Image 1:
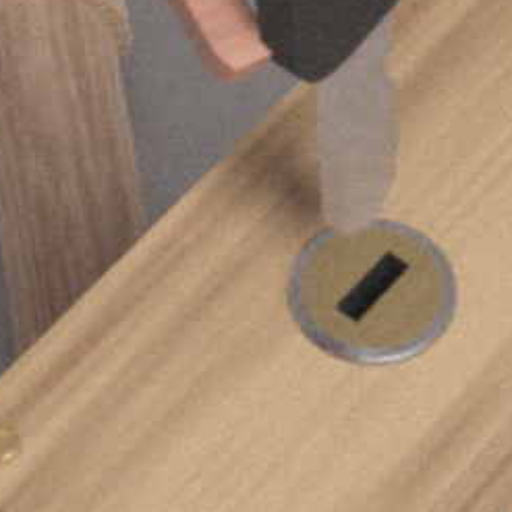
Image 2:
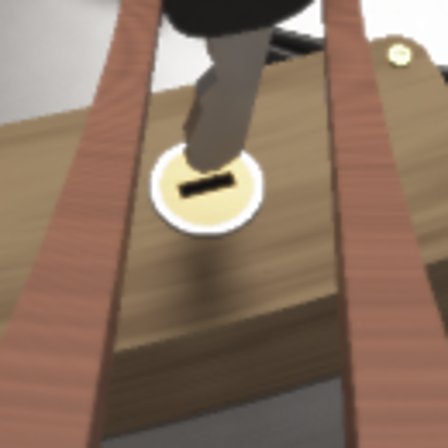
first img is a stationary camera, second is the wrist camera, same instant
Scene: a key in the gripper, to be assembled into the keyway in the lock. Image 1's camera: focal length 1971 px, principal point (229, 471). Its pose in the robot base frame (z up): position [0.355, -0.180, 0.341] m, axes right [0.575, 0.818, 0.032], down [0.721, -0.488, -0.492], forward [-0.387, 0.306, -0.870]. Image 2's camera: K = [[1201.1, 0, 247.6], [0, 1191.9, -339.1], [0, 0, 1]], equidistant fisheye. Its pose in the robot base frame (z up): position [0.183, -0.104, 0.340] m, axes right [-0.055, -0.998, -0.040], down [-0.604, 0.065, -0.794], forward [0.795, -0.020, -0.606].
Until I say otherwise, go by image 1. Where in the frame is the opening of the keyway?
(372, 286)
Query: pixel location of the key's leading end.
(362, 212)
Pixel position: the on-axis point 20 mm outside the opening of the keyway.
(383, 175)
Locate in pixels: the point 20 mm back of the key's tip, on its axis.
(359, 105)
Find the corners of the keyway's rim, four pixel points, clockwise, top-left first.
(388, 250), (410, 266), (356, 323), (334, 307)
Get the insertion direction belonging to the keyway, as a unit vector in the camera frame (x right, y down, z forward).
[0.02, 0.44, 0.90]
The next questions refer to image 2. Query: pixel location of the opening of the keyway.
(206, 185)
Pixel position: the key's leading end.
(208, 165)
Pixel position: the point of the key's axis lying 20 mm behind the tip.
(224, 86)
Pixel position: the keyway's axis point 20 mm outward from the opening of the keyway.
(207, 118)
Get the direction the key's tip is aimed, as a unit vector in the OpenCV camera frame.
[-0.13, 0.83, 0.54]
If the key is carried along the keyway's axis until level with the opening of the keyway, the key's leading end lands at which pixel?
(207, 199)
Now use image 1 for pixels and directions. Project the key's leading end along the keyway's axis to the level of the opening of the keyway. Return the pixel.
(357, 270)
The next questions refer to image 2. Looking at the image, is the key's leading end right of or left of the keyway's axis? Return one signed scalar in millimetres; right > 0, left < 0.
0.2
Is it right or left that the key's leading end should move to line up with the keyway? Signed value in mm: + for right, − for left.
-0.2
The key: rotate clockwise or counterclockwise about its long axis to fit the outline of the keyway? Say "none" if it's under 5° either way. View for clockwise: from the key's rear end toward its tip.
none
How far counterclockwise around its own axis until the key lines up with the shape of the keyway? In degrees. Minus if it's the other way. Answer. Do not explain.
-1
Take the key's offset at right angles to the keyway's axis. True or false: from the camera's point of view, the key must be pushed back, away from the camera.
True
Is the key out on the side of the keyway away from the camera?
No
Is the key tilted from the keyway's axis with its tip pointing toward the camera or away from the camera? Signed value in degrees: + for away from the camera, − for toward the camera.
-3
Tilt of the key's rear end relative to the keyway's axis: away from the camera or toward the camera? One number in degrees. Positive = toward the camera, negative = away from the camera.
-3
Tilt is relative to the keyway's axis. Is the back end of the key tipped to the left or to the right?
right
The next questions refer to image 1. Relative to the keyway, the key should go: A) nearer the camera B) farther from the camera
A
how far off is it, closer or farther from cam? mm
farther, 1.9 mm
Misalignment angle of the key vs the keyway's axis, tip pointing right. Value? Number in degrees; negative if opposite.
3
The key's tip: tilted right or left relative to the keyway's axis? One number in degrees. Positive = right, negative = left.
3
